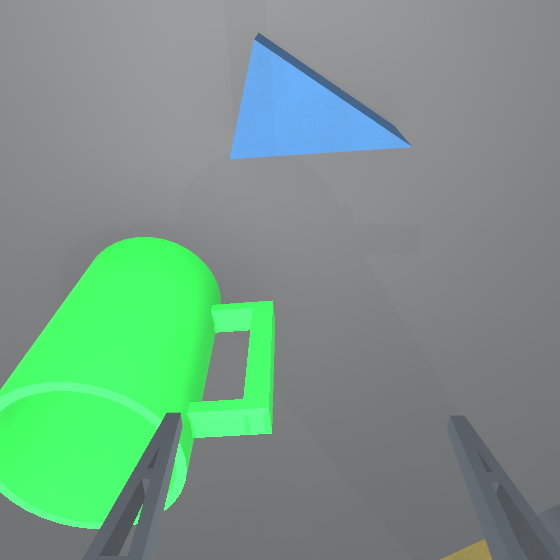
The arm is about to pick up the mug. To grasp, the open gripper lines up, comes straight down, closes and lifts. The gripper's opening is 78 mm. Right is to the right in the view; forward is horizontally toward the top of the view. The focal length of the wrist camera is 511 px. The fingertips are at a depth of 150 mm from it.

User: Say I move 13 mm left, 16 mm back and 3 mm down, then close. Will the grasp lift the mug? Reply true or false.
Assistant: false

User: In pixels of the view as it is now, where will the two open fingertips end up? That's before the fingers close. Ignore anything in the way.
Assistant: (145, 449) and (394, 452)

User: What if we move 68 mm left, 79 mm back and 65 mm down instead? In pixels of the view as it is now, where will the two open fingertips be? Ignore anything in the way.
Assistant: (80, 442) and (242, 444)

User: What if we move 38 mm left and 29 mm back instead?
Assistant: (72, 485) and (315, 488)

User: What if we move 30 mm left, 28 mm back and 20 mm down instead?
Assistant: (114, 436) and (334, 438)

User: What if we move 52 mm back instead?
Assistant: (195, 532) and (423, 534)
